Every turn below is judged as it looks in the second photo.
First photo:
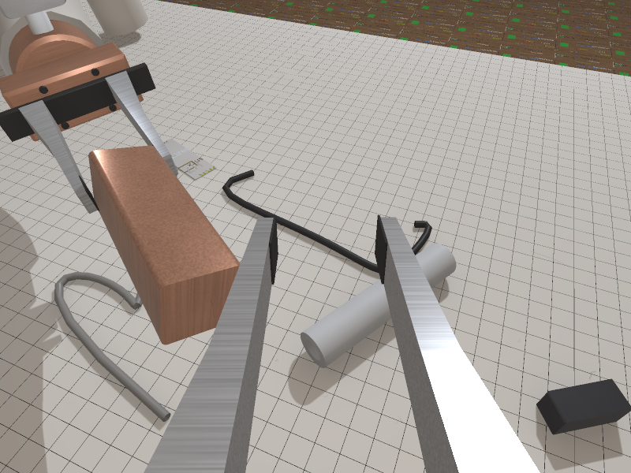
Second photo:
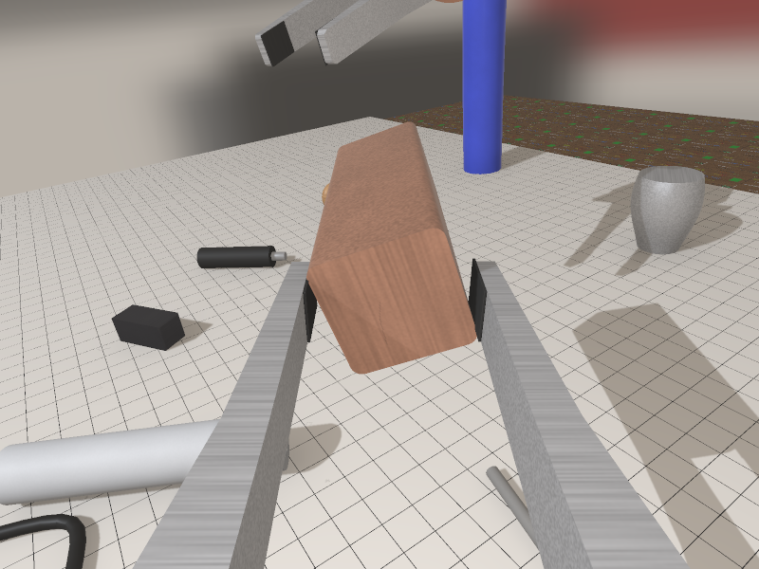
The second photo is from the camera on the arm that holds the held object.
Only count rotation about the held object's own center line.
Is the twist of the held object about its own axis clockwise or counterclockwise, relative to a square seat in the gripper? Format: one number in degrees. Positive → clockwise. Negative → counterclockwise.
-19.7
